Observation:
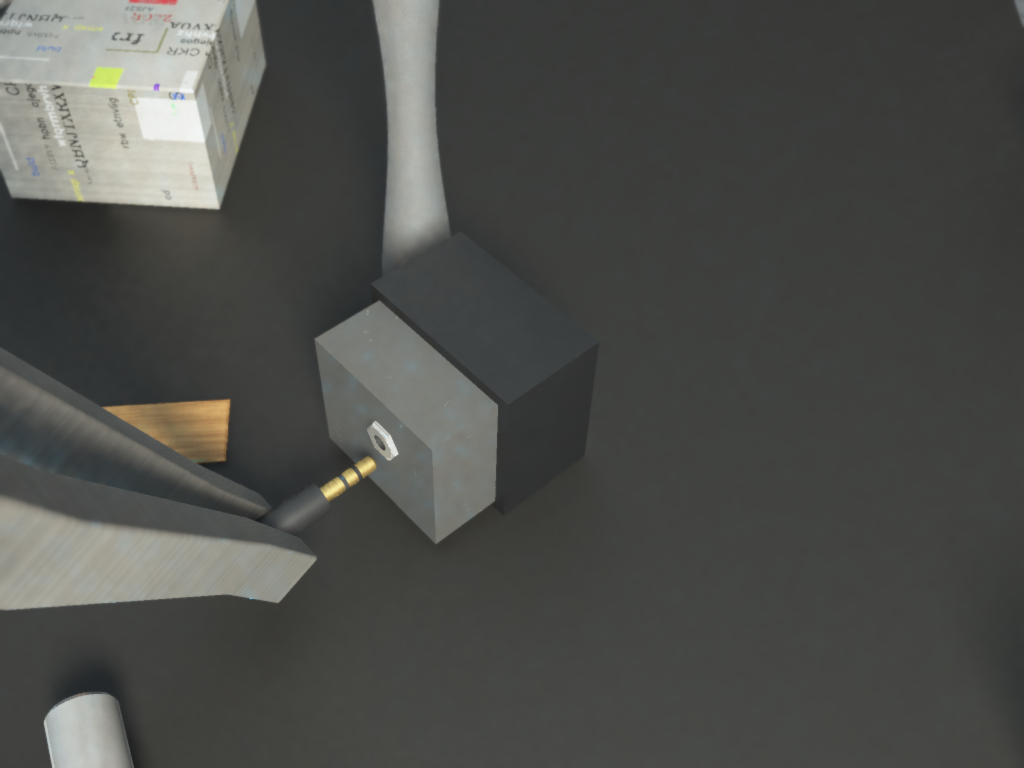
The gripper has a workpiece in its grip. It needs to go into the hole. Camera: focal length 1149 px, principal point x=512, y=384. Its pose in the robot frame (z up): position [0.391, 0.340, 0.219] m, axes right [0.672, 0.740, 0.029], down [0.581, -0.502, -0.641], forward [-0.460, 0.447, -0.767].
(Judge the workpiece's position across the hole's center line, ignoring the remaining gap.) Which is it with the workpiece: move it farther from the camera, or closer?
Move it closer to the camera, 6.9 mm.
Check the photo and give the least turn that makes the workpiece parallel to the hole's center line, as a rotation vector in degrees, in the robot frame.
[-1, 0, 0]
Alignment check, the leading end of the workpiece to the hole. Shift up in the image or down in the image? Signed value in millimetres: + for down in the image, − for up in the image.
-2.5
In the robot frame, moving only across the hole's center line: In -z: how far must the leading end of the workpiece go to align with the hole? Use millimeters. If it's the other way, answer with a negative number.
-7.2
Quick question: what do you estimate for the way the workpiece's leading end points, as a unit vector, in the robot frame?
[0.00, 1.00, 0.01]
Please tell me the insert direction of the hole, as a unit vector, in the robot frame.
[0.00, 1.00, 0.00]
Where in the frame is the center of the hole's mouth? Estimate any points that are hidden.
x=380, y=442
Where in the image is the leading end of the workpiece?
x=373, y=461
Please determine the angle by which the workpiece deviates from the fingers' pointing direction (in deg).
61°
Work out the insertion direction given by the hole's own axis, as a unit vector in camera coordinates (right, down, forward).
[0.74, -0.50, 0.45]
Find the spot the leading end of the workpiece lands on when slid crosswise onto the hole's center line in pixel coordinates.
x=375, y=445
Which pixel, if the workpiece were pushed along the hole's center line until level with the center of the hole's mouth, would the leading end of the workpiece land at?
x=377, y=458
